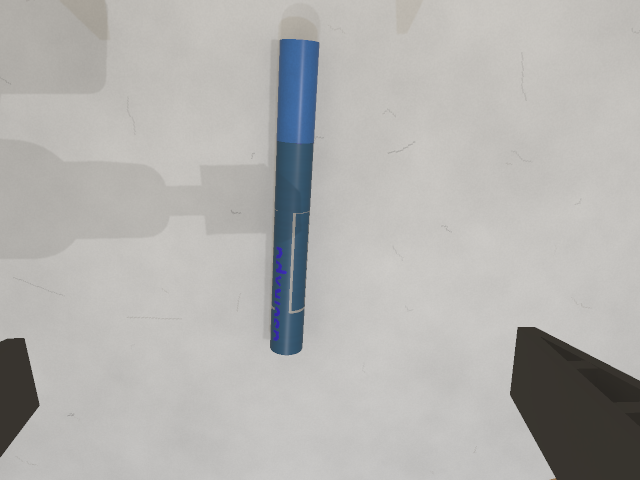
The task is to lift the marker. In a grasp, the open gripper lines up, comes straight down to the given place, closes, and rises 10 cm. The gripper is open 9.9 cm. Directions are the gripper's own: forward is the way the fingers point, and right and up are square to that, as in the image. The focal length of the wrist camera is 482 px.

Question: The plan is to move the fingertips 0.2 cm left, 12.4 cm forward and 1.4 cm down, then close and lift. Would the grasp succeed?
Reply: Yes

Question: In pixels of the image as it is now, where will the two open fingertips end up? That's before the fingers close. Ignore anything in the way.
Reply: (184, 247) and (399, 242)
